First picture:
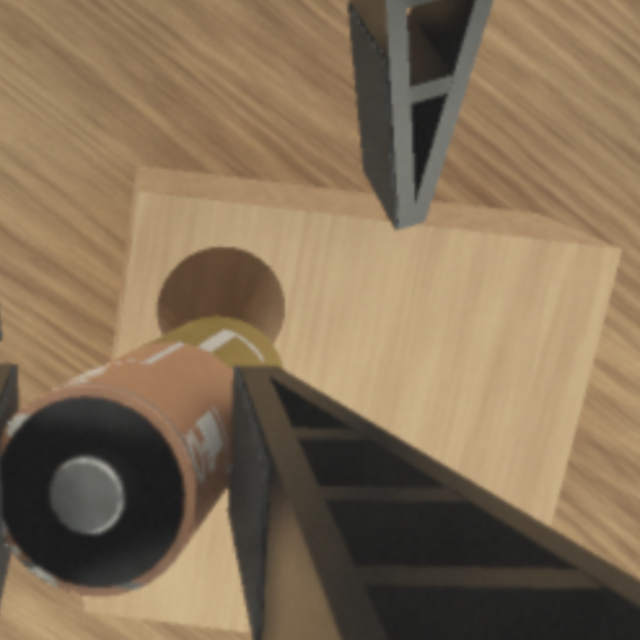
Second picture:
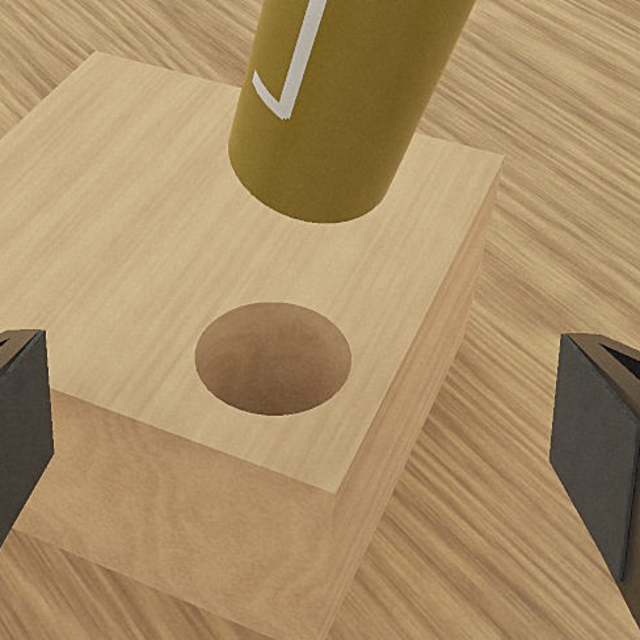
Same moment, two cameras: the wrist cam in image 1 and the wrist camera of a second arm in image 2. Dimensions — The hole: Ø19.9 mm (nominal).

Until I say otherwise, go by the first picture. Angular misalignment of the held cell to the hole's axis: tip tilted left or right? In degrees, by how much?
14° right
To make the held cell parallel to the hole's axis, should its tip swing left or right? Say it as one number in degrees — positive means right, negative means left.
-14
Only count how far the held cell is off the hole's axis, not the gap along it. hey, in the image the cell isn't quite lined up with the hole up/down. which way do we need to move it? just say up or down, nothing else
up
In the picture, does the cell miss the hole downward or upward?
It misses downward in the picture.
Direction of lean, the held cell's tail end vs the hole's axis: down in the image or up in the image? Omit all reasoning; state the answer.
Up
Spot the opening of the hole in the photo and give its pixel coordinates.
(220, 310)
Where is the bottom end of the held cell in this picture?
(218, 384)
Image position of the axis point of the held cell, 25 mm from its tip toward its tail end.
(181, 414)
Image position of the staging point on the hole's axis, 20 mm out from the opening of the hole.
(231, 341)
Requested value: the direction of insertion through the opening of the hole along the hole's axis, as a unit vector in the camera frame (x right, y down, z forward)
[0.06, -0.30, 0.95]
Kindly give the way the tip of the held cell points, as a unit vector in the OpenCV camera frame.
[0.30, -0.17, 0.94]
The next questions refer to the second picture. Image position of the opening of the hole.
(273, 355)
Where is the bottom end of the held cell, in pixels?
(309, 160)
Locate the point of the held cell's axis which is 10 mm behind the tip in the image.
(333, 92)
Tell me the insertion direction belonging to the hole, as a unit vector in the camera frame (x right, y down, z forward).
[0.00, 0.68, 0.74]
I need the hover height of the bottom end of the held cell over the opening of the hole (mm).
27.7
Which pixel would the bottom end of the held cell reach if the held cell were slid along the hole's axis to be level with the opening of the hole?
(299, 338)
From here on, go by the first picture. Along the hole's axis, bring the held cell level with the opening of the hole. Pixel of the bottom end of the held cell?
(205, 335)
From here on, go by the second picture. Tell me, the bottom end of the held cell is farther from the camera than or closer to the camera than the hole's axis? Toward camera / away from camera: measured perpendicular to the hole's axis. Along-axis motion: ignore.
Farther
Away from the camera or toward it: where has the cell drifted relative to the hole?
Away from it
